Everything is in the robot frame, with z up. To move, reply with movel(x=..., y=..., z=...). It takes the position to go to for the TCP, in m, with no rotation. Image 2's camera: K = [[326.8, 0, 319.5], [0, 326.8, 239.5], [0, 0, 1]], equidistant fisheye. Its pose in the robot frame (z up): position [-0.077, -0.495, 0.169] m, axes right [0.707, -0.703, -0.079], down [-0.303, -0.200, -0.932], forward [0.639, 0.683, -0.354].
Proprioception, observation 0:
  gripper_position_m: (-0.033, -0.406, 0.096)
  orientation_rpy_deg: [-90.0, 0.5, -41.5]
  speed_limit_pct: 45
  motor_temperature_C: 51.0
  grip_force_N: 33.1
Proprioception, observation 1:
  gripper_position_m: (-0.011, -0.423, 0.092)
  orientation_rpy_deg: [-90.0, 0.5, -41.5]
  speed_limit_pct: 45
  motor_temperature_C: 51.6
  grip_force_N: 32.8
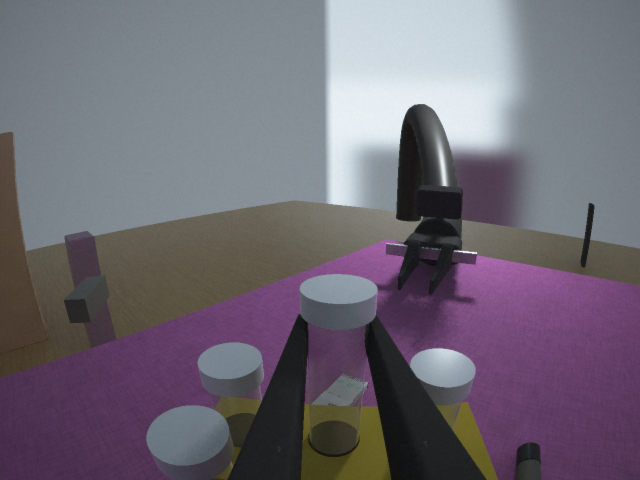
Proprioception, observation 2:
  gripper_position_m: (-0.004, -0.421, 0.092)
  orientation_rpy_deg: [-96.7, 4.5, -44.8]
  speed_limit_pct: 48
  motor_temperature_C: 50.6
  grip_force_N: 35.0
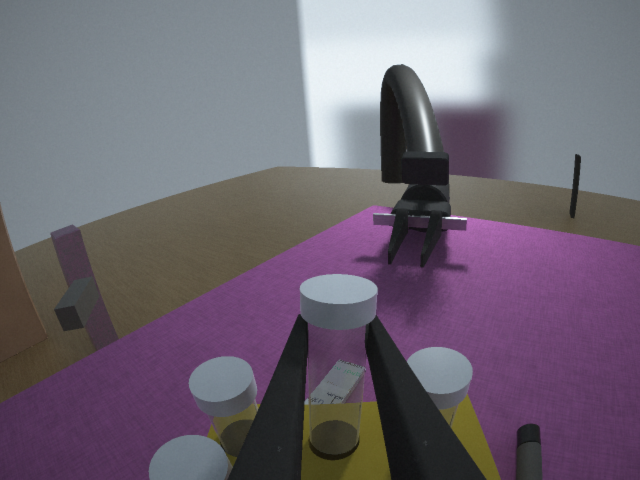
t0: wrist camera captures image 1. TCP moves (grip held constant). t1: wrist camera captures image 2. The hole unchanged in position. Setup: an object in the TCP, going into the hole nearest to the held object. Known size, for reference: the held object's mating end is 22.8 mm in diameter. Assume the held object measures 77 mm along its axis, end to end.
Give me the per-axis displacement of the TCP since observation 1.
(0.007, 0.002, 0.000)

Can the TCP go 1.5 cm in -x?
movel(x=-0.019, y=-0.421, z=0.092)

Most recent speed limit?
48%
